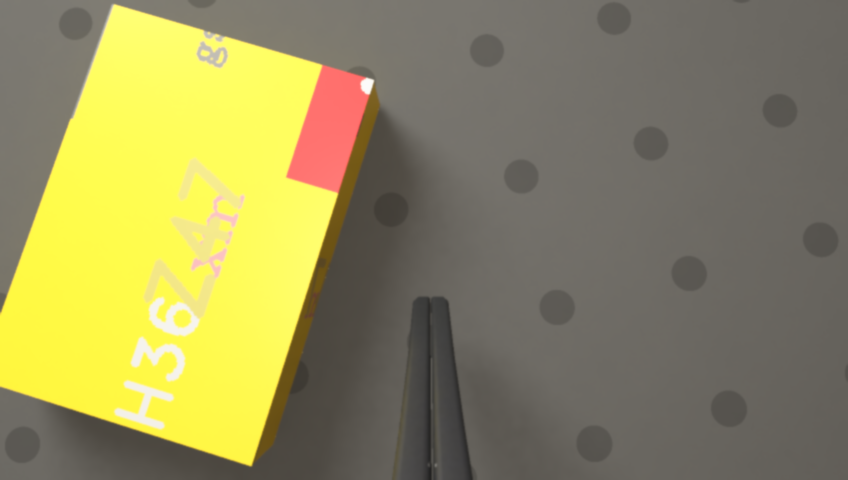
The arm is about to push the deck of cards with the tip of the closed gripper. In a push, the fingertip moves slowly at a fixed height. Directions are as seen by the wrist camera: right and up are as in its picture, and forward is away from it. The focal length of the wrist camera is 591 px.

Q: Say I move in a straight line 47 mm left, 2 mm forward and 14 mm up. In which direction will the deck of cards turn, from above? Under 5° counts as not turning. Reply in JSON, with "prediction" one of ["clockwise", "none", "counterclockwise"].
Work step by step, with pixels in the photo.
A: The push goes from (430, 304) to (223, 241).
In the photo, it goes mostly left.
The center of mass is at (195, 230). Projected to the push's height, it's at (190, 229).
The push's line passes through the center of mass.
Pushing left, through the center of mass, slides it with almost no turn.
Answer: {"prediction": "none"}

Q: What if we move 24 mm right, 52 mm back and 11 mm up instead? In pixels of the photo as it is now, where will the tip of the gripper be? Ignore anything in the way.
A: (616, 266)

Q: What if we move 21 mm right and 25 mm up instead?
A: (526, 192)

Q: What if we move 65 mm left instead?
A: (137, 304)
